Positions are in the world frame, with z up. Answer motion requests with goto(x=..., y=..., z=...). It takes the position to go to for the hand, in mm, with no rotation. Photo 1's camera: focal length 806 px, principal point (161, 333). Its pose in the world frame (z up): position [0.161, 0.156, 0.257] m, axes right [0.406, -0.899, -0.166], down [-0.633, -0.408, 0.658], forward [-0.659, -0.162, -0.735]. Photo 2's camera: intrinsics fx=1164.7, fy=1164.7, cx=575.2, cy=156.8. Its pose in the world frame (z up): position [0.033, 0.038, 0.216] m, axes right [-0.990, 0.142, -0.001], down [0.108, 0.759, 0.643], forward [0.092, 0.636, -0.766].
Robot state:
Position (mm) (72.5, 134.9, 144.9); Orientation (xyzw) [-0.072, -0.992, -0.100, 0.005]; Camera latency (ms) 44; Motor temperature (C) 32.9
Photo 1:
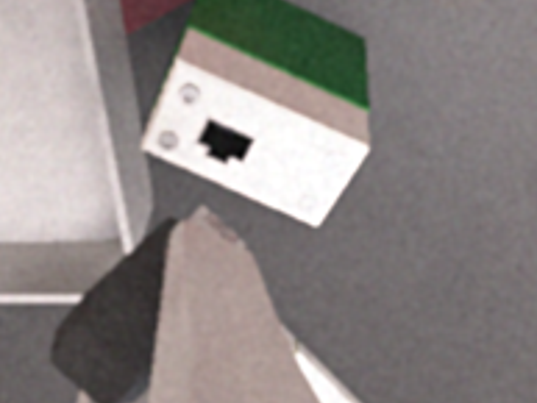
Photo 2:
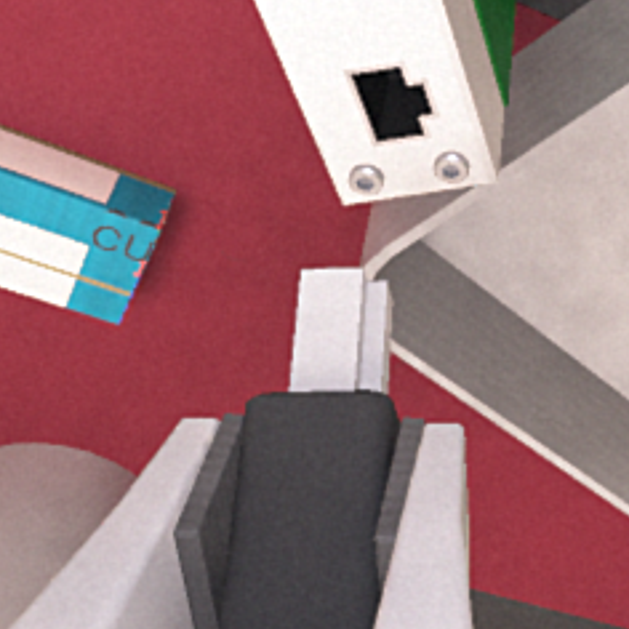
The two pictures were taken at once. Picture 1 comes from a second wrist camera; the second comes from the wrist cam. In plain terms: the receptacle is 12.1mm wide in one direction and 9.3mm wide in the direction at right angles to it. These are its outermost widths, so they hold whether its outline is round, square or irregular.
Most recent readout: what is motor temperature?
32.9 C
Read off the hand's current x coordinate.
72.5
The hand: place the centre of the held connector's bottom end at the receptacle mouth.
goto(x=72.3, y=137.0, z=107.8)
